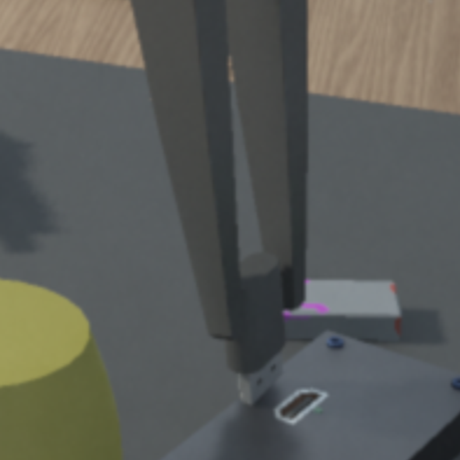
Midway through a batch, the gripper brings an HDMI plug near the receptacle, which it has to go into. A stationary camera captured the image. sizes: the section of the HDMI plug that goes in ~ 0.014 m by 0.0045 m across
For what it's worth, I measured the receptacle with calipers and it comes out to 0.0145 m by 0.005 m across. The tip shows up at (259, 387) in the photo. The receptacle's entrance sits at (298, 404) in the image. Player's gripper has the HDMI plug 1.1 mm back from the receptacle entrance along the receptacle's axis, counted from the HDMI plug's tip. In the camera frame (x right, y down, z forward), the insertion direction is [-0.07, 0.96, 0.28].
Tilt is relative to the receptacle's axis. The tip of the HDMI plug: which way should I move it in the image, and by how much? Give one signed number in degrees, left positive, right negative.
7.0°

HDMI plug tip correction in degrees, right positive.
-7.0

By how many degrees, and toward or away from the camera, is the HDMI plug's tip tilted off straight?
5.1 degrees, away from the camera.

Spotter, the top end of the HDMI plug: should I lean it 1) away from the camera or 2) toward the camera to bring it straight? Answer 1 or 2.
1

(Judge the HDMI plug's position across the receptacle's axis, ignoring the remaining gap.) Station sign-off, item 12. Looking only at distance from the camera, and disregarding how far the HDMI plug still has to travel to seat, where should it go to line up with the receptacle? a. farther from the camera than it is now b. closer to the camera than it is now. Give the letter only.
b

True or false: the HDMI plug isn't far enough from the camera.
False

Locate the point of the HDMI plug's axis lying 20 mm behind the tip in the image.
(253, 315)

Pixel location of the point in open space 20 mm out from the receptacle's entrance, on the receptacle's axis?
(303, 328)

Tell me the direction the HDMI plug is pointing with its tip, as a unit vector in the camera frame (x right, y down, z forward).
[0.05, 0.93, 0.36]

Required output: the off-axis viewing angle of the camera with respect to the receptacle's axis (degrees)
60.5

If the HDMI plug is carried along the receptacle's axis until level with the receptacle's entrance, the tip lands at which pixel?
(259, 391)

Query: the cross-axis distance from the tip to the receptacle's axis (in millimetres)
11
